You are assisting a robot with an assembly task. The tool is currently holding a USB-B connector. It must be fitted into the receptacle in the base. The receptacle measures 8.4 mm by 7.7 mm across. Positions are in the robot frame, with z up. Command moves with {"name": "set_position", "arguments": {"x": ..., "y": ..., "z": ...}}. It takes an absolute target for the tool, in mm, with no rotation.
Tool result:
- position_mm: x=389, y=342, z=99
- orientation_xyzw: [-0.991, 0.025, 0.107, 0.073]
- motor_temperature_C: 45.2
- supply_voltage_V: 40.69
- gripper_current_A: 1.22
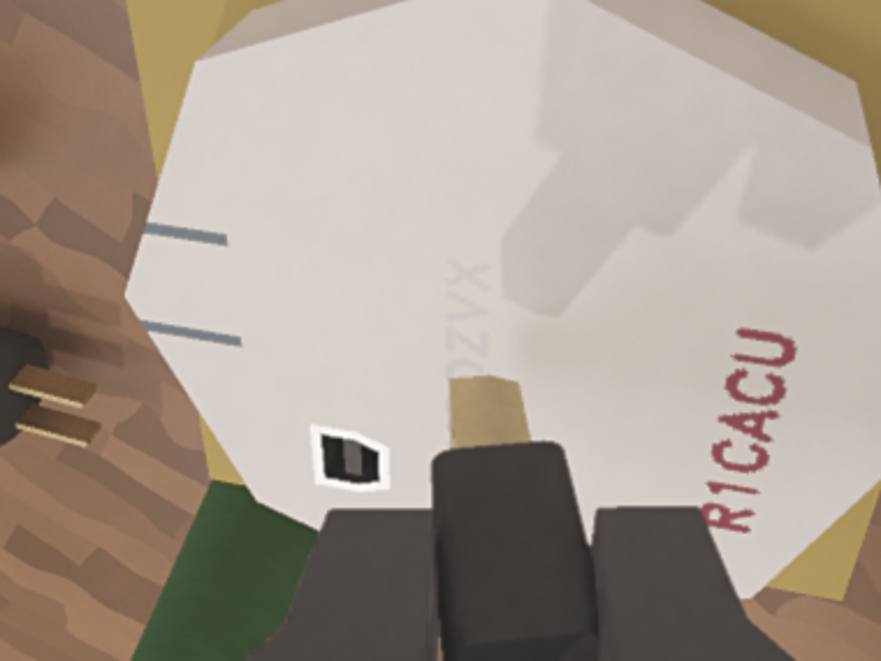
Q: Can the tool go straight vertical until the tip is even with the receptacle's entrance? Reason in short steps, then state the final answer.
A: Now at x=389, y=342, z=99
Move by x=0, y=0, z=-8
x: 389 + 0 = 389
y: 342 + 0 = 342
z: 99 - 8 = 91
Answer: {"name": "set_position", "arguments": {"x": 389, "y": 342, "z": 91}}
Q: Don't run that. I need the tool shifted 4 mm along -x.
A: {"name": "set_position", "arguments": {"x": 385, "y": 342, "z": 99}}
